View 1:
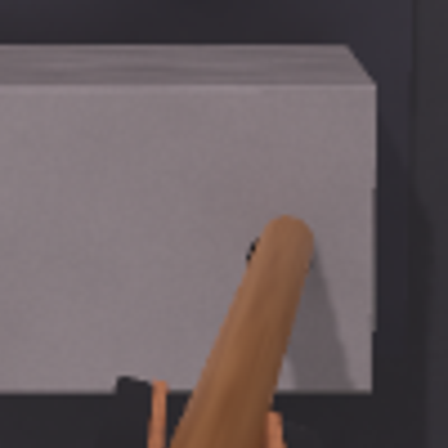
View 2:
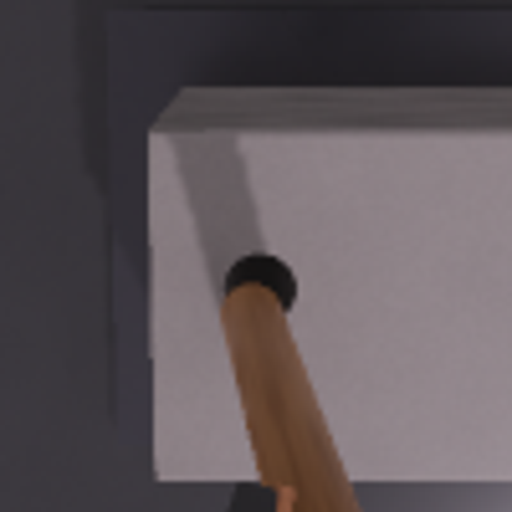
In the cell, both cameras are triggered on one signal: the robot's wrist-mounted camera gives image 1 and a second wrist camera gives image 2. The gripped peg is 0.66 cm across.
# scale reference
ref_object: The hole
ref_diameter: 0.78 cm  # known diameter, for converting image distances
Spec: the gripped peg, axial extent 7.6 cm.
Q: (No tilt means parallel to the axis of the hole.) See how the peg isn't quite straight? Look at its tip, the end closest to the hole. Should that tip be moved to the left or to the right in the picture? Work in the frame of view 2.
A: Right
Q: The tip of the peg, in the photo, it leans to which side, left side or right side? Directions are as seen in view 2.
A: left
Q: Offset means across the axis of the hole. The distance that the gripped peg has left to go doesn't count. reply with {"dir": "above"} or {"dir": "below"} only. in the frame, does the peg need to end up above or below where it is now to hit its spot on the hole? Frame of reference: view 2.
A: {"dir": "above"}
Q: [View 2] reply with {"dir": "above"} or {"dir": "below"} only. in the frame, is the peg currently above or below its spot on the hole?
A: {"dir": "below"}
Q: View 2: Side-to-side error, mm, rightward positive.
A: -1.0 mm
